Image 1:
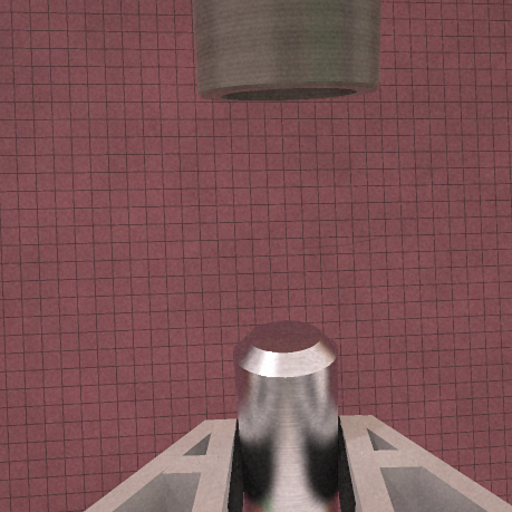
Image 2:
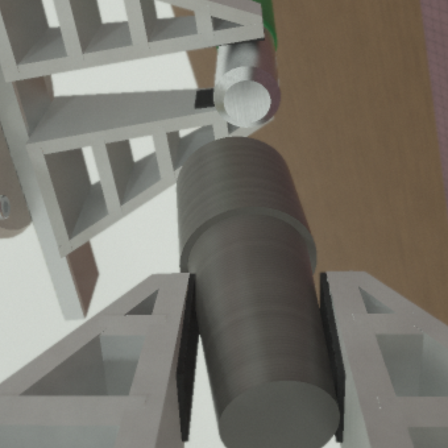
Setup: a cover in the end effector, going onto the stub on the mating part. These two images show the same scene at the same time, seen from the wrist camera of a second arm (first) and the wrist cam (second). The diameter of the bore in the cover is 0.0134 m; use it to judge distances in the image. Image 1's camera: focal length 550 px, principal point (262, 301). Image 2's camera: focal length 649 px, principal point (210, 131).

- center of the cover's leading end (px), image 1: (288, 94)
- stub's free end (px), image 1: (284, 335)
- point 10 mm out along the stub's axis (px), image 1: (281, 256)
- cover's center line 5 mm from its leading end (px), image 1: (287, 39)
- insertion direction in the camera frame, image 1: [0.05, 0.92, 0.38]
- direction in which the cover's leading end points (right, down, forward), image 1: [0.03, 0.96, 0.28]
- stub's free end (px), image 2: (247, 102)
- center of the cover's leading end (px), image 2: (233, 186)
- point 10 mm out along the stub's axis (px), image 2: (247, 126)
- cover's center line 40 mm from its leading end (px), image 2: (275, 405)
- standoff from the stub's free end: 27.3 mm
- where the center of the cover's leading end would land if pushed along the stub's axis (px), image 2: (236, 109)
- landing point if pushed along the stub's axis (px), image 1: (295, 343)

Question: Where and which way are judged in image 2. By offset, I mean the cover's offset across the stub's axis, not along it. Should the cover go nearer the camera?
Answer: Yes

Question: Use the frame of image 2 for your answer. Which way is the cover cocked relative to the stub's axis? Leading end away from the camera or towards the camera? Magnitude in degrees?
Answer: 0.0°

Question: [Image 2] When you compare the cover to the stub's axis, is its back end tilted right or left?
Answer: right

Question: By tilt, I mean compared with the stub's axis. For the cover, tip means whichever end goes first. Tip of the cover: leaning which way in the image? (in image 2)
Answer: Left
